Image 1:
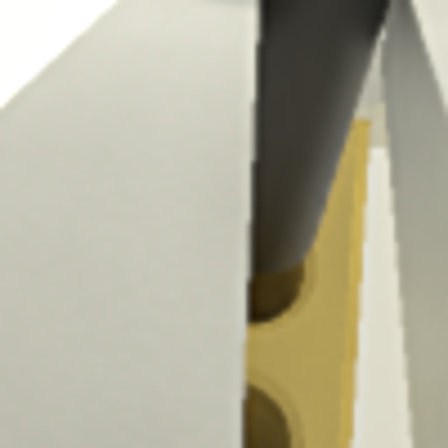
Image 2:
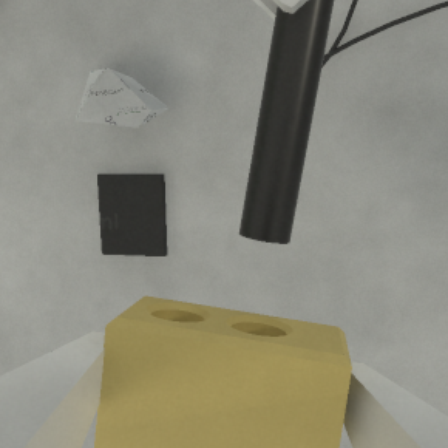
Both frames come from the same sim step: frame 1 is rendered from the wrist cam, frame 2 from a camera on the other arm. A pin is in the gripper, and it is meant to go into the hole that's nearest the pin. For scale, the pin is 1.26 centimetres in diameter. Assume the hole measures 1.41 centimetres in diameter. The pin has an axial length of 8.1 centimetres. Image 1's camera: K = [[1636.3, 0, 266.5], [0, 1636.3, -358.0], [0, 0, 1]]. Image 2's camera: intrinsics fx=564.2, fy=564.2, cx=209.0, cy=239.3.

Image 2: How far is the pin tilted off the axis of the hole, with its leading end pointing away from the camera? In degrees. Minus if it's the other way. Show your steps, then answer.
Leading end at [264, 238]
50 mm back along its center line: [301, 26]
If it were straight, that would be at [292, 26]
The difference has a component of 0.9 px towards the camera
At about 1.07 px/mm, that's 0.9 / 1.07 = 0.8 mm
Its back end leans asin(0.8 / 50) = 1° that way, so its leading end points away from the camera
Answer: 1

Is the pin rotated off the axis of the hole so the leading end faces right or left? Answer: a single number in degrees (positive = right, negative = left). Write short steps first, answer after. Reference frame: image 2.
Leading end at [264, 238]
50 mm back along its center line: [301, 26]
If it were straight, that would be at [292, 26]
The difference has a component of 9.0 px right
At about 4.34 px/mm, that's 9.0 / 4.34 = 2.1 mm
Its back end leans asin(2.1 / 50) = 2° that way, so its leading end points left
Answer: -2

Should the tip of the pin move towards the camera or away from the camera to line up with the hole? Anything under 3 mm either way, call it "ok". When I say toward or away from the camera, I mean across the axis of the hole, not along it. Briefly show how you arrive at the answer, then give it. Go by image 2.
Image 2: leading end at [264, 238], hole at [259, 325]
Image 1: leading end at [265, 220], hole at [251, 264]
Let g be the gap along the axis, d the offset away from image 2's camera, and s the offset to the right in image 2
s ≈ -1.7 mm
In image 2 it looks 21.2 mm out along the axis: 0.96 g + 0.27 d = 21.2
In image 1 it looks 0.5 mm across the axis (right is positive): -0.99 d - 0.17 s = 0.5
Solving: g = 22.1 mm, d = -0.2 mm
Answer: ok

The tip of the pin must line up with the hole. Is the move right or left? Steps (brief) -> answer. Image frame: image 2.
Leading end at [264, 238], hole at [259, 325]
Gap along the axis ≈ 22.1 mm
Pushed straight in, it lands at [252, 324]
Its miss has a component of 6.7 px left
Scale that way ≈ 4.01 px/mm
Offset = 6.7 / 4.01 = 1.7 mm
Answer: Right
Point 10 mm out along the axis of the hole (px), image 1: [257, 239]
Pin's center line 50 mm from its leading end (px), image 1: [314, 21]
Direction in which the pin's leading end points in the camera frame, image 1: [-0.09, 0.65, 0.76]
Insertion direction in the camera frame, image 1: [-0.08, 0.62, 0.78]
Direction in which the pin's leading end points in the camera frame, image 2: [-0.16, 0.97, 0.16]
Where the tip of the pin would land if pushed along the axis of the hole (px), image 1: [252, 278]
